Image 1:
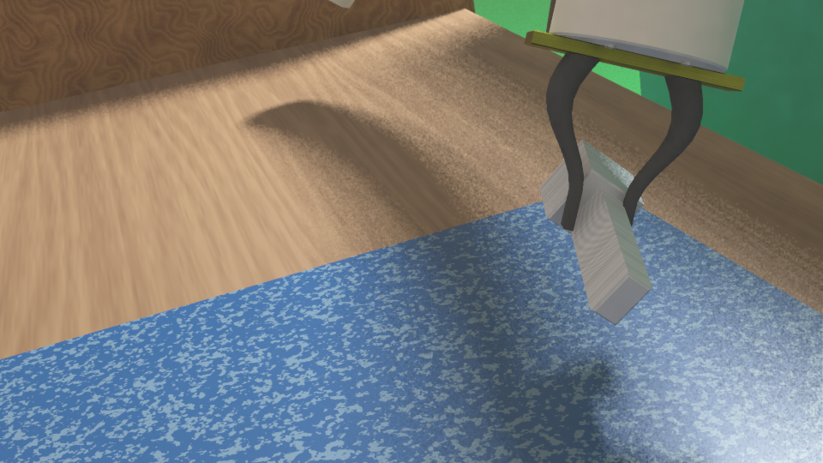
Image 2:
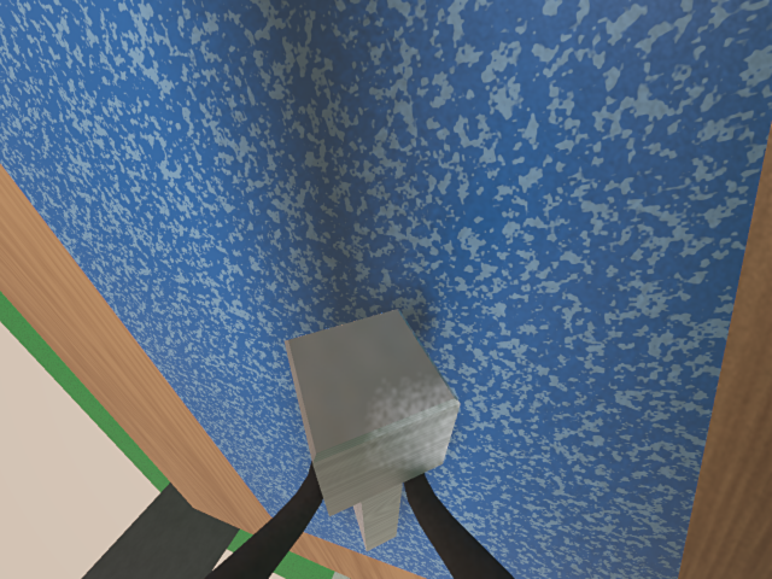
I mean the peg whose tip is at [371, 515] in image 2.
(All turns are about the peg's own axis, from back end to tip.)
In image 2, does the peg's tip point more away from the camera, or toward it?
away
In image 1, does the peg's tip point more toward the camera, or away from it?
toward
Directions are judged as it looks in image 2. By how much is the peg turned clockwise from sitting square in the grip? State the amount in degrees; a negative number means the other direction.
-22
